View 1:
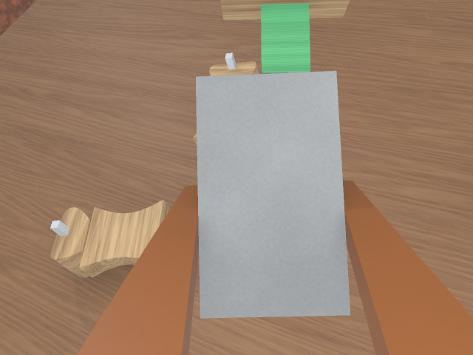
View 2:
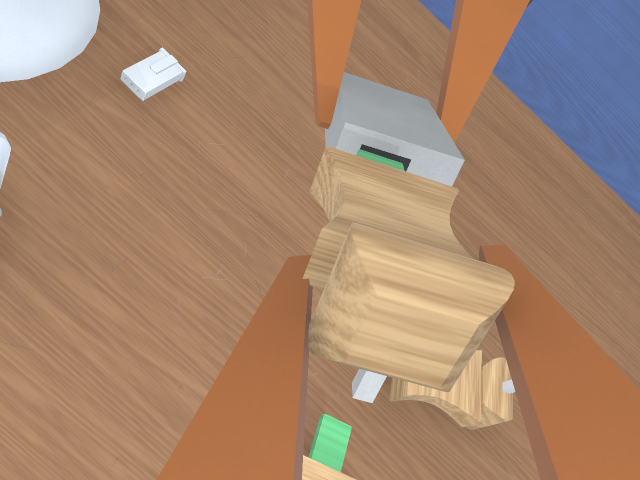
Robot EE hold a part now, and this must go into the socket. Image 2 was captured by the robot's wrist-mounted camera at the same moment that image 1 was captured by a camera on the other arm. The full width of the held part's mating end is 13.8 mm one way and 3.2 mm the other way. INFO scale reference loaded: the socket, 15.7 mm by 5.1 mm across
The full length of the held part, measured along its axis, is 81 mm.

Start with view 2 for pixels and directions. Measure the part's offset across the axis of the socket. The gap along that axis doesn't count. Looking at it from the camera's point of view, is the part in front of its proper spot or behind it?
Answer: front

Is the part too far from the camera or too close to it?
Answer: Too close to the camera, by 1 mm.

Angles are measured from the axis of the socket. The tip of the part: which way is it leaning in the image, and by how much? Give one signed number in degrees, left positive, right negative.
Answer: -2°

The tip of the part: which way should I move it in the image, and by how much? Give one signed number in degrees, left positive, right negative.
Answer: 2°

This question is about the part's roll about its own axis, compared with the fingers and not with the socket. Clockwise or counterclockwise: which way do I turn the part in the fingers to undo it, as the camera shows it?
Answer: counterclockwise
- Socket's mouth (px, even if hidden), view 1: [279, 81]
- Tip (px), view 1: [285, 74]
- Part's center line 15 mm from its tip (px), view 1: [284, 24]
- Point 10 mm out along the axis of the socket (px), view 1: [278, 48]
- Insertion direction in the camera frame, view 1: [0.03, 0.99, -0.11]
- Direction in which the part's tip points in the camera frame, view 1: [0.00, 0.99, -0.13]
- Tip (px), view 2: [378, 160]
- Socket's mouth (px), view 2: [383, 159]
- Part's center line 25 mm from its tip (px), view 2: [385, 198]
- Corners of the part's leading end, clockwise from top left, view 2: [359, 149], [401, 162], [397, 171], [355, 158]
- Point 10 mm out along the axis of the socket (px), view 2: [387, 172]
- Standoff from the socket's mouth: 0.2 cm
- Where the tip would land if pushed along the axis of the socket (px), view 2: [377, 157]
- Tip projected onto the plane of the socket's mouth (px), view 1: [285, 81]

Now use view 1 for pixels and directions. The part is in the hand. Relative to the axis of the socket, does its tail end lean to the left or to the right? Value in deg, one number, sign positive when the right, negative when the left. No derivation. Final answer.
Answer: 1
